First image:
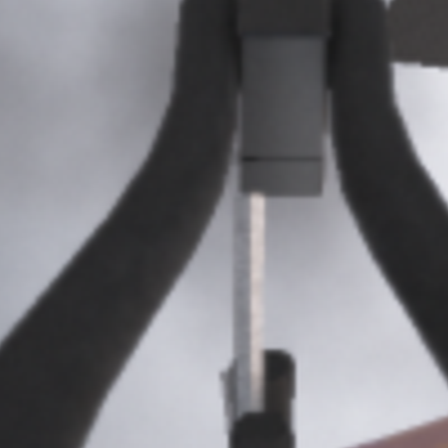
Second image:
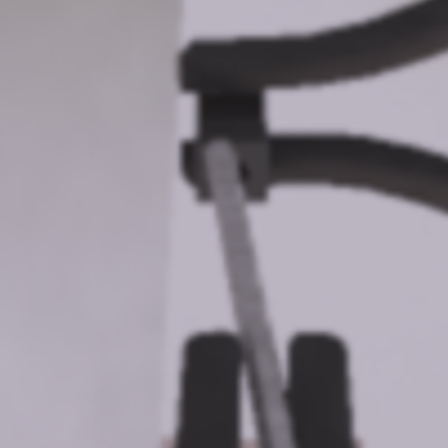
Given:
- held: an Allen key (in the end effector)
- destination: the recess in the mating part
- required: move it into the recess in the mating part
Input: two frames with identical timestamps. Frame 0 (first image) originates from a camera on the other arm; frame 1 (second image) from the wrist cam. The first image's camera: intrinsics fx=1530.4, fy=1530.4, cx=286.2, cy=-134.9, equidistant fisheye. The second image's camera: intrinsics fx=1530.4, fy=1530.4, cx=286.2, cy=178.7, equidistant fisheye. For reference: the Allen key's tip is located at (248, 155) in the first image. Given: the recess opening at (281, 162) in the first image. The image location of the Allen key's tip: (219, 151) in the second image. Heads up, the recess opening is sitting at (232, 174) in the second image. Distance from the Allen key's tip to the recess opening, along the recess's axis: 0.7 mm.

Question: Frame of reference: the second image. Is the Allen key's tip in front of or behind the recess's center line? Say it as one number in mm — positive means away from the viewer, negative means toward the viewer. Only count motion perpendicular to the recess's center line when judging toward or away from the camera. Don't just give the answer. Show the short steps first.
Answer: The second image: tip at (219, 151), recess at (232, 174)
The first image: tip at (248, 155), recess at (281, 162)
Let g be the gap along the axis, d the offset away from the second image's camera, and s the offset to the right in the second image
s ≈ -1.6 mm
In the second image it looks -2.9 mm out along the axis: 0.49 g + 0.87 d + 0.01 s = -2.9
In the first image it looks -0.7 mm out along the axis: 0.67 g + 0.01 d + 0.75 s = -0.7
Solving: g = 0.8 mm, d = -3.8 mm
Answer: -3.8
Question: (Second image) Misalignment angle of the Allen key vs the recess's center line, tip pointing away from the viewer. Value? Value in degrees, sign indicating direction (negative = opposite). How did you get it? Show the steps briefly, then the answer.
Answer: Tip at (219, 151)
50 mm back along its center line: (265, 385)
If it were straight, that would be at (222, 388)
The difference has a component of 0.9 px toward the viewer
At about 7.94 px/mm, that's 0.9 / 7.94 = 0.1 mm
Its back end leans asin(0.1 / 50) = 0° that way
Answer: 0
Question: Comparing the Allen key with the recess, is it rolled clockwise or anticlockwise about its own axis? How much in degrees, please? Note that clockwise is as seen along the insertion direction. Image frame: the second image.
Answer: Hard to tell from this view: somewhere between 38° clockwise and 3° clockwise. A closer look or another angle would help.
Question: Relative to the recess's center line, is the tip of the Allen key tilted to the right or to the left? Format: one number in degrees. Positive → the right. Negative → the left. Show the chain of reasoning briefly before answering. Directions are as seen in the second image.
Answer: Tip at (219, 151)
50 mm back along its center line: (265, 385)
If it were straight, that would be at (222, 388)
The difference has a component of 43.4 px to the right
At about 9.98 px/mm, that's 43.4 / 9.98 = 4.3 mm
Its back end leans asin(4.3 / 50) = 5° that way, so its tip points to the left
Answer: -5
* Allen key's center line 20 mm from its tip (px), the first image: (248, 277)
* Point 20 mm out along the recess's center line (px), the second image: (234, 256)
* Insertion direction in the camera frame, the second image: [-0.04, -0.49, 0.87]
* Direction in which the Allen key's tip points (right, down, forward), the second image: [-0.13, -0.48, 0.87]
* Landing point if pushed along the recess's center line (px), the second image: (219, 148)
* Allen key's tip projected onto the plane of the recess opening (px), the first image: (248, 151)
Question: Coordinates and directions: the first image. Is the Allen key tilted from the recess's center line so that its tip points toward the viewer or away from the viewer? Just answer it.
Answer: Away
